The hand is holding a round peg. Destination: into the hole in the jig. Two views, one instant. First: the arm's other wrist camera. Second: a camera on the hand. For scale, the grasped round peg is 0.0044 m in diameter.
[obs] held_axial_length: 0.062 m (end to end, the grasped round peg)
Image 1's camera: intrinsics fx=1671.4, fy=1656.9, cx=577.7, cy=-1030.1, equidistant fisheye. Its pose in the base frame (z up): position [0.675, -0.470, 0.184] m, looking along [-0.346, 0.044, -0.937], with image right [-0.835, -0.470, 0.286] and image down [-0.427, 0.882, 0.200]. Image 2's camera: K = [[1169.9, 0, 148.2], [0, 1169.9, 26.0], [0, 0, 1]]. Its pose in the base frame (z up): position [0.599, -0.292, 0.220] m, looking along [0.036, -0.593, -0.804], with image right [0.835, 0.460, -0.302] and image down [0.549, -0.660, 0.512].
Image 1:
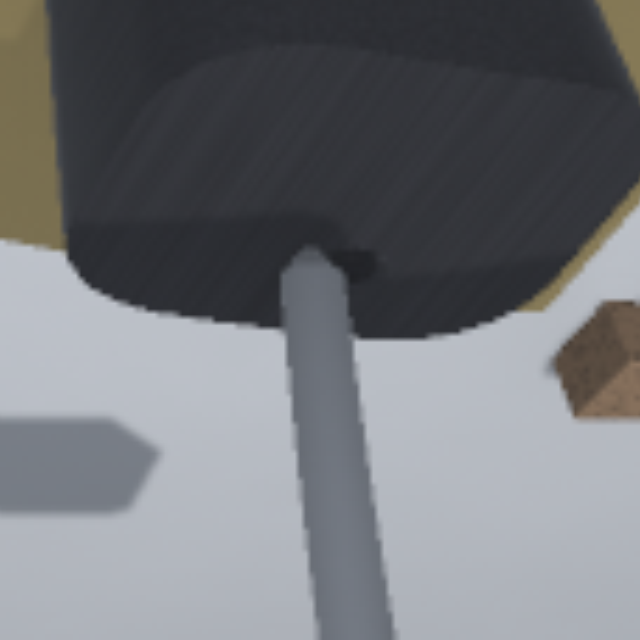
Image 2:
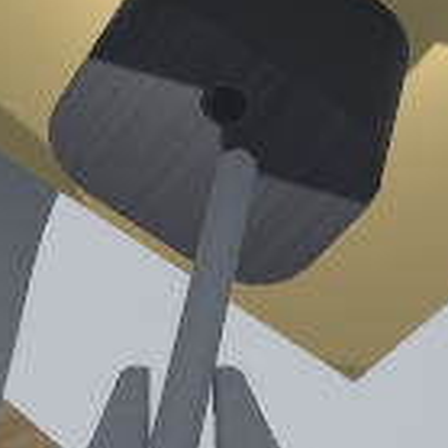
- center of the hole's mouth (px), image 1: (345, 272)
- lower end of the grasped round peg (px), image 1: (309, 250)
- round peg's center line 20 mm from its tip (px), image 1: (336, 486)
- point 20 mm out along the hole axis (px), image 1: (407, 495)
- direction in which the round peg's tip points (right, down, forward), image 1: [-0.19, -0.21, 0.96]
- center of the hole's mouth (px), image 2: (226, 106)
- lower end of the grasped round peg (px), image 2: (241, 151)
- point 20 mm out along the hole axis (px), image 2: (178, 215)
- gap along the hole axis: 1.1 mm
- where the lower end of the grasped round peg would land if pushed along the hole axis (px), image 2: (243, 145)
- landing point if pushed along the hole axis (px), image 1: (306, 238)

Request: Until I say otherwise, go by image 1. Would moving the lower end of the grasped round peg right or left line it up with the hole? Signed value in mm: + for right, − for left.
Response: +2.1

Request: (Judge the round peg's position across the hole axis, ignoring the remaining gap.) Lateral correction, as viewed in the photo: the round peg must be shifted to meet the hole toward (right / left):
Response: Right

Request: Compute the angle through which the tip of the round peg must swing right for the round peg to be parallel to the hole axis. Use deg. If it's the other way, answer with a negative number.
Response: -6

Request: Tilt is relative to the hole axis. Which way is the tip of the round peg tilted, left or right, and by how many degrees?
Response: Right, 6 degrees

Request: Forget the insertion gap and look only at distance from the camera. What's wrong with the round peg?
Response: Too close to the camera.

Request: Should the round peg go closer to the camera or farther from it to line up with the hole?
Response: Farther
